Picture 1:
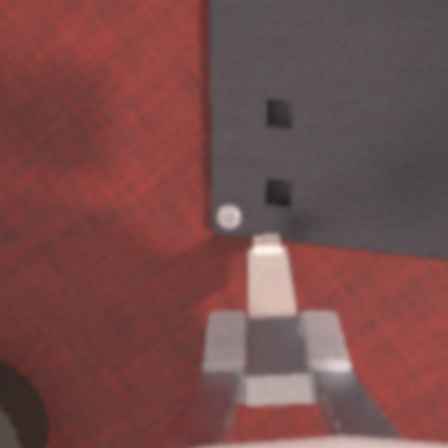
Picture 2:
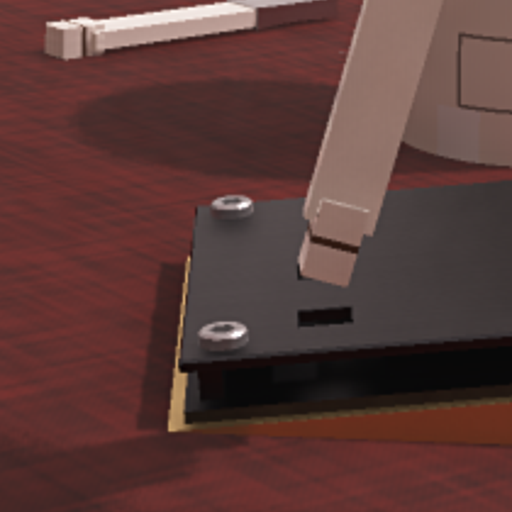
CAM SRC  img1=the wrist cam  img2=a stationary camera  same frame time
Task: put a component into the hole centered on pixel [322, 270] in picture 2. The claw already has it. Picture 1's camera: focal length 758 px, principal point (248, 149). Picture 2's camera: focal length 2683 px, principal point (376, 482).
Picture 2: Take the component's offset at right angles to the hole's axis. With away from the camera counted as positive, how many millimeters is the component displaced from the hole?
-30.5 mm

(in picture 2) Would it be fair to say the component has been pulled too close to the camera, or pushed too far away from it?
pulled

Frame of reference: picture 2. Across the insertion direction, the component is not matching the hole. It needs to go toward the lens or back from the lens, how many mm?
Back from the lens, 30.5 mm.

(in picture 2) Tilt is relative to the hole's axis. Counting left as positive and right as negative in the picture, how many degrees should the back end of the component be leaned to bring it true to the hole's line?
20.8°

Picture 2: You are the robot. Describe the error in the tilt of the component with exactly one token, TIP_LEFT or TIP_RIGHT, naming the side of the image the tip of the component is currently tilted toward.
TIP_LEFT
